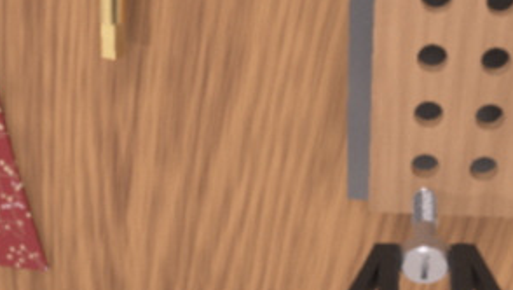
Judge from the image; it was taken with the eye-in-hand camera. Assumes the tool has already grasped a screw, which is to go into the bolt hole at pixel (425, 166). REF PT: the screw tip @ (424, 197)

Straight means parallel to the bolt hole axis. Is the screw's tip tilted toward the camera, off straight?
Yes.
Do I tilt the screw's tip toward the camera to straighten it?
No.
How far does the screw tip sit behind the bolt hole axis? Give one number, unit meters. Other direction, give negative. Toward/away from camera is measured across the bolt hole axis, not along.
+0.0093
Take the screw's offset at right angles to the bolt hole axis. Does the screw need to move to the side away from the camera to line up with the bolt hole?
No
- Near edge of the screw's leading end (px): (424, 188)
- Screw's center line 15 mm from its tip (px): (424, 236)
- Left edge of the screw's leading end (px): (413, 197)
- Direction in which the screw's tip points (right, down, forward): [0.00, -0.47, 0.88]
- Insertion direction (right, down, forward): [0.00, -0.42, 0.91]
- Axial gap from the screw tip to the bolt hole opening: 0.0003 m
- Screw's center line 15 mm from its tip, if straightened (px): (424, 233)
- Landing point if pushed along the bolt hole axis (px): (424, 197)
